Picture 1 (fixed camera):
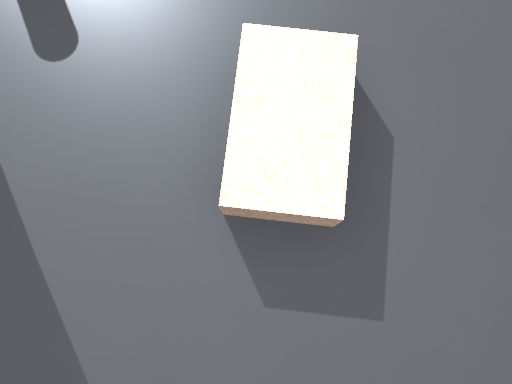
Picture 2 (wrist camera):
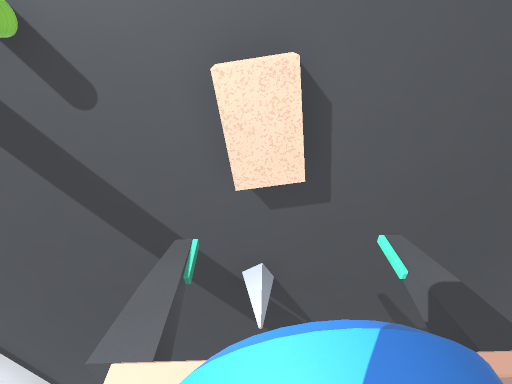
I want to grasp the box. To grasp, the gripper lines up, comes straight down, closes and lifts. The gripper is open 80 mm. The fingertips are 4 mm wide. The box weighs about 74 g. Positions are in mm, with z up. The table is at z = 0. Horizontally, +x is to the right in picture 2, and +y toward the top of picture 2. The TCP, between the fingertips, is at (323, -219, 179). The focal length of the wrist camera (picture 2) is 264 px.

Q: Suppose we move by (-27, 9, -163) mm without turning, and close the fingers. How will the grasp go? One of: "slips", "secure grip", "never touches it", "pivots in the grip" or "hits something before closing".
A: hits something before closing
